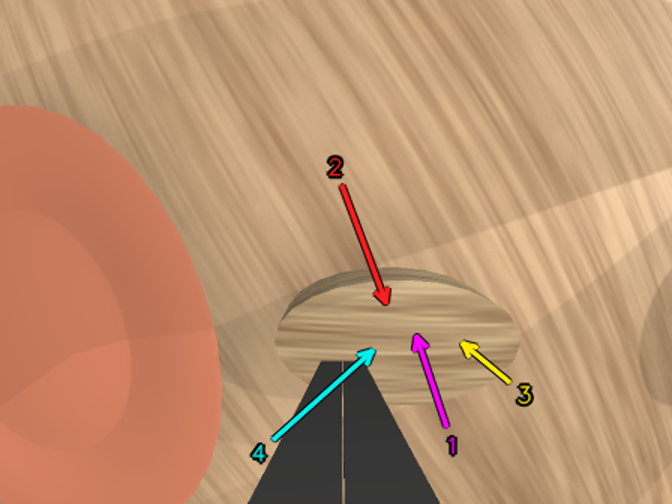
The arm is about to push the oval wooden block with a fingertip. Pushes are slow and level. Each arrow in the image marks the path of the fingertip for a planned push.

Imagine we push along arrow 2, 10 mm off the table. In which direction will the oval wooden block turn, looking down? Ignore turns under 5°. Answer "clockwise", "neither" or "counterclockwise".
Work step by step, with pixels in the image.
The push goes from [342, 186] to [385, 302].
In the image, it goes mostly down.
The center of mass is at [396, 333]. Projected to the push's height, it's at [395, 328].
The push's line passes through the center of mass.
Pushing down, through the center of mass, slides it with almost no turn.
Answer: neither
